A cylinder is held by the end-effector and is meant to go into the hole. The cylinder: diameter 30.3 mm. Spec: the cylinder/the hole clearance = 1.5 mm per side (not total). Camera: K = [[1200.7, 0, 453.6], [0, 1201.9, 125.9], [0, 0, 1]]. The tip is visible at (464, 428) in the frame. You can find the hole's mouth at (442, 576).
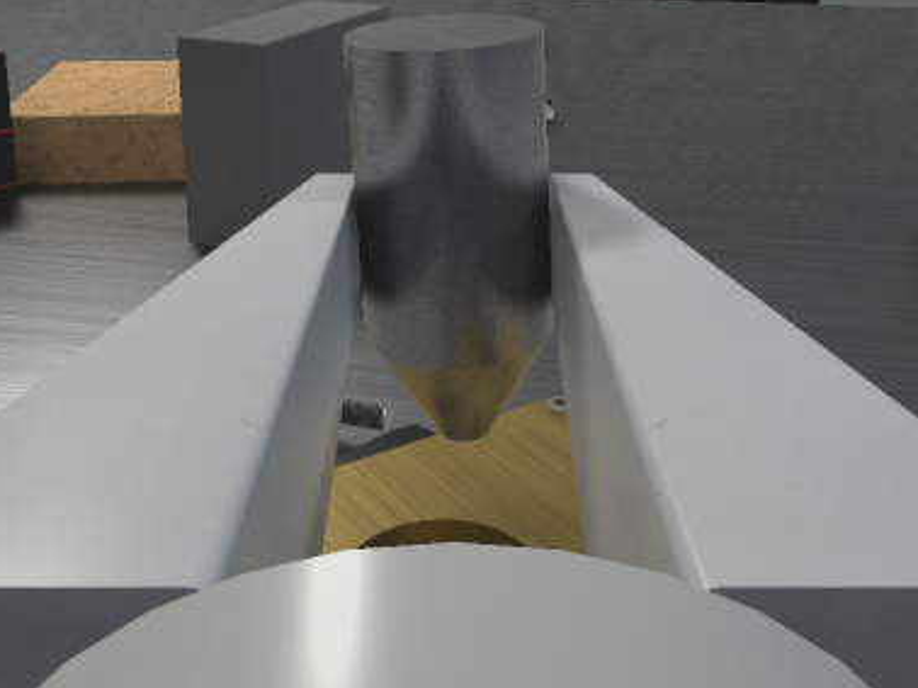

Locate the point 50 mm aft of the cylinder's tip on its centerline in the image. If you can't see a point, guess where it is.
(448, 136)
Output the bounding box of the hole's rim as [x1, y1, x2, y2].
[341, 519, 542, 644]
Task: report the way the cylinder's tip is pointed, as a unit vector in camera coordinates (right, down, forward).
[0.05, 0.97, 0.26]
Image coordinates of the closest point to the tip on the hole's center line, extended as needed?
(441, 446)
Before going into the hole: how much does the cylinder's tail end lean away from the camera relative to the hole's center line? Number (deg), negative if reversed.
0
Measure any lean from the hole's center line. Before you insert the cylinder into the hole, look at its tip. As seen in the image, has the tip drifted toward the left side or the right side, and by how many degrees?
The right side, 3 degrees
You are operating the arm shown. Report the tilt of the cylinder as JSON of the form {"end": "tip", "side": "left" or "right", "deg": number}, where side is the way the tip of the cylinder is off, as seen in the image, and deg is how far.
{"end": "tip", "side": "right", "deg": 3}
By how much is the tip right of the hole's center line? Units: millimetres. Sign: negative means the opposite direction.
+4
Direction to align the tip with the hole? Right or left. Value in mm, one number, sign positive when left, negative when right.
+4
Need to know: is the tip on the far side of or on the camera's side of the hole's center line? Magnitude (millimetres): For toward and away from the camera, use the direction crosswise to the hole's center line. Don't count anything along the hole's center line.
Far side, 6 mm
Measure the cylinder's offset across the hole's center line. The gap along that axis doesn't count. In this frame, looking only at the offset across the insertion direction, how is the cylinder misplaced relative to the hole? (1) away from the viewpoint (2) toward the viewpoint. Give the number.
1
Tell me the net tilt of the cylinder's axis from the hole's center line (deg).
3°
